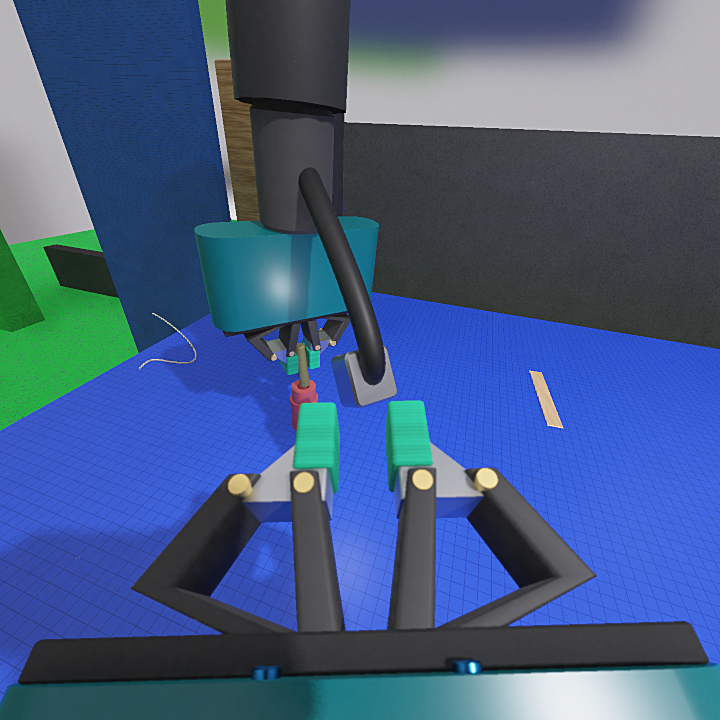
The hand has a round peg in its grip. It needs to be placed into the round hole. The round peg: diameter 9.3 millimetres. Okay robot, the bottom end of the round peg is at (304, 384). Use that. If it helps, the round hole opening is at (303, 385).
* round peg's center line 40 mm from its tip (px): (299, 348)
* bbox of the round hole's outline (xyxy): [297, 382, 309, 389]
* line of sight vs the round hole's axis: 54°
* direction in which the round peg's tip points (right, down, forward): [0.01, 0.81, 0.58]
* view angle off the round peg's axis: 51°
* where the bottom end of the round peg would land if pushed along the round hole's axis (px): (305, 387)
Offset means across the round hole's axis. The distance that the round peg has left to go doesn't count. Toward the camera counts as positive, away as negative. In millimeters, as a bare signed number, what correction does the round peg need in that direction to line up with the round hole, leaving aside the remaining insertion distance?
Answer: -3.1
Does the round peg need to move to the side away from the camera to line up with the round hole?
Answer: Yes
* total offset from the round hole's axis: 0.0035 m
